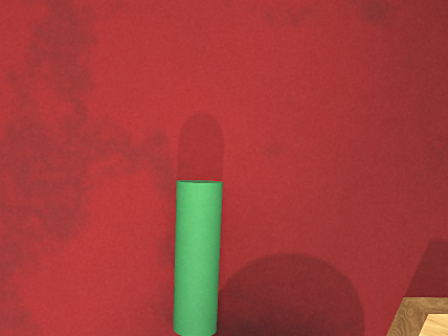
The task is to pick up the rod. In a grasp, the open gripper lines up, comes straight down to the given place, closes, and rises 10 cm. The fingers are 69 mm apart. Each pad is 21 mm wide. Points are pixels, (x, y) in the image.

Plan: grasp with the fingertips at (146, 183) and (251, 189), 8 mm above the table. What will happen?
It's held firmly, and lifts cleanly.
